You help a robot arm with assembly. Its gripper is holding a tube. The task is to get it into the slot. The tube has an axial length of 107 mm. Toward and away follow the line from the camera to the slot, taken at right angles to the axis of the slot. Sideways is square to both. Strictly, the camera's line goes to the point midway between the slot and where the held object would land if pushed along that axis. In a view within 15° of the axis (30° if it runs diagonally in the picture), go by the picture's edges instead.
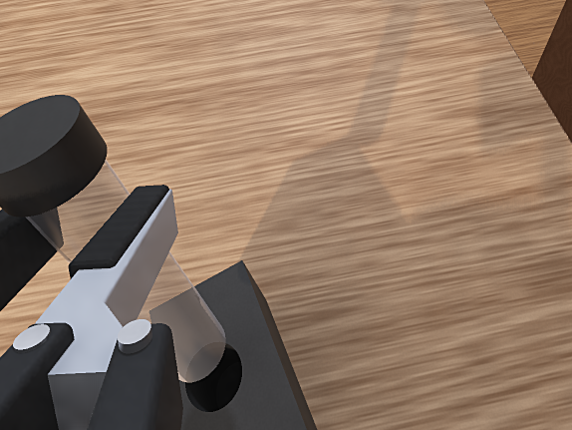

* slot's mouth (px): (213, 375)
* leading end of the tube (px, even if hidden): (198, 350)
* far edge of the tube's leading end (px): (180, 339)
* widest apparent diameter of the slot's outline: 72 px
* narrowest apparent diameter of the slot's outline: 55 px
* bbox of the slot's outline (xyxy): [185, 342, 242, 411]
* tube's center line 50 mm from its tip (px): (137, 273)
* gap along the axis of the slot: 21 mm
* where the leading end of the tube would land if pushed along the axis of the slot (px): (213, 359)
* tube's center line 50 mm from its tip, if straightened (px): (148, 316)
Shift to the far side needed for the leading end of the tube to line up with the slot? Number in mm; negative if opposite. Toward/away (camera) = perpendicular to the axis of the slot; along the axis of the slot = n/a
-3
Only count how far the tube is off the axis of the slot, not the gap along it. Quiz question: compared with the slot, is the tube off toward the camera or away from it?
Away from it
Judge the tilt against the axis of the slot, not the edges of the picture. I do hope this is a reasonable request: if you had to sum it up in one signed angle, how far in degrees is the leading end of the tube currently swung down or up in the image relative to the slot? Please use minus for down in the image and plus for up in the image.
-8°
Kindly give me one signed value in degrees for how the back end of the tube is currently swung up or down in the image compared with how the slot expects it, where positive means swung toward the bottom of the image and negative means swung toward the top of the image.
-8°
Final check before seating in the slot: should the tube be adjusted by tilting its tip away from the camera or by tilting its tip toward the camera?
It should be adjusted by tilting its tip 13° away from the camera.
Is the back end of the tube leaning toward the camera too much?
No
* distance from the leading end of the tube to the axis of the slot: 5 mm
